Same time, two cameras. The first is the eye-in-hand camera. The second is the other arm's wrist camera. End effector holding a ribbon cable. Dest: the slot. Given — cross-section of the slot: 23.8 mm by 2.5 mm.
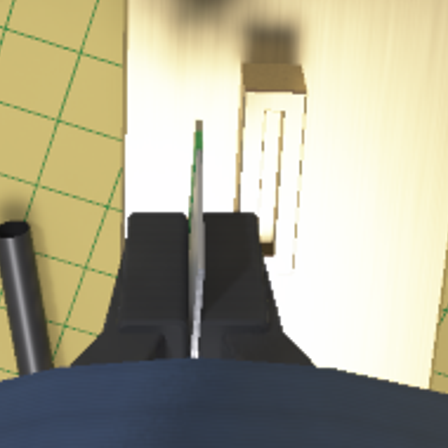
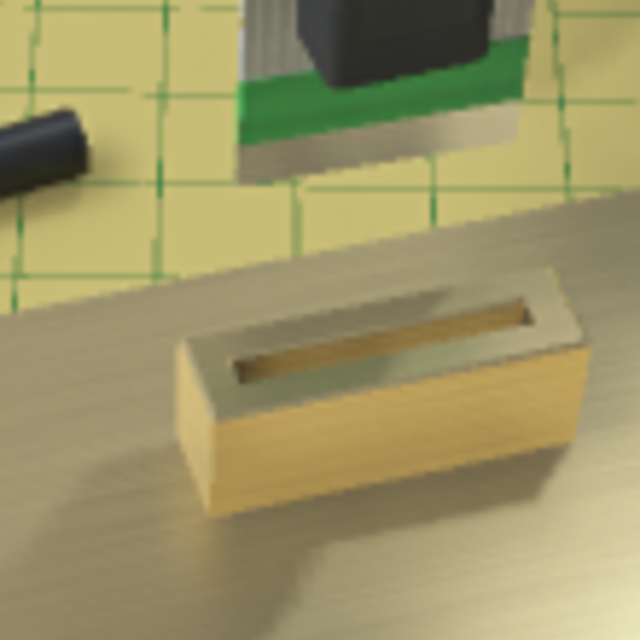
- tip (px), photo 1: x=193, y=191
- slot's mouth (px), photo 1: x=269, y=185
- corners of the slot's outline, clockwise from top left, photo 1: x=266, y=112, x=283, y=112, x=273, y=256, x=257, y=255
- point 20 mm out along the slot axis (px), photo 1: x=278, y=252
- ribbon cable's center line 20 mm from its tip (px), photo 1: x=193, y=262
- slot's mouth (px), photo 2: x=385, y=339
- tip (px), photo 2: x=375, y=159
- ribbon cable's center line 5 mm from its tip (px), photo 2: x=380, y=108
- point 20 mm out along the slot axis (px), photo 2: x=405, y=136
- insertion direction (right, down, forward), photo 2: [0.00, 0.58, 0.82]
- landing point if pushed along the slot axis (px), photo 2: x=369, y=234
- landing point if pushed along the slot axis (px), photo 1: x=193, y=168

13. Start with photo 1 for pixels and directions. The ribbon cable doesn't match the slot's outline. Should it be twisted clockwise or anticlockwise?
anticlockwise

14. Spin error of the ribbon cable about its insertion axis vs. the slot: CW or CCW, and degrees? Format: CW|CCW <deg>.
CW 2

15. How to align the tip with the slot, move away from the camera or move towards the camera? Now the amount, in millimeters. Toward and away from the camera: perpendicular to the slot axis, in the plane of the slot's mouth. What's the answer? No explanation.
3.7 mm away

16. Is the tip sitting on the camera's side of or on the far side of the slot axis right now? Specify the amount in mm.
3.7 mm to the camera's side

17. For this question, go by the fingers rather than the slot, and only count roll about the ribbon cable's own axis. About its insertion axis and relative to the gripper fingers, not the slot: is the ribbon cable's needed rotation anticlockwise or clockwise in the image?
anticlockwise

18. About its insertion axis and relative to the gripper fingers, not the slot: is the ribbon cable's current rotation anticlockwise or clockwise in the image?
clockwise
